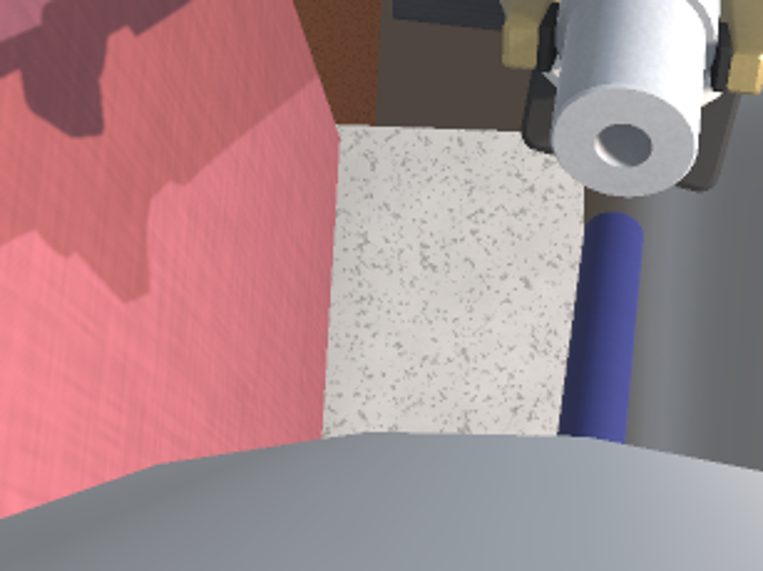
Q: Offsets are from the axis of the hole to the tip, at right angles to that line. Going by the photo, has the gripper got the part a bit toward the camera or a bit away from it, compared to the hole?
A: A bit toward the camera, 3.7 mm.

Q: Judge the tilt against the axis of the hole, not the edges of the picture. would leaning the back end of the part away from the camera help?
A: yes

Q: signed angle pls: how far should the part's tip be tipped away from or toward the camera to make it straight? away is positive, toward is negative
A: -7.3°
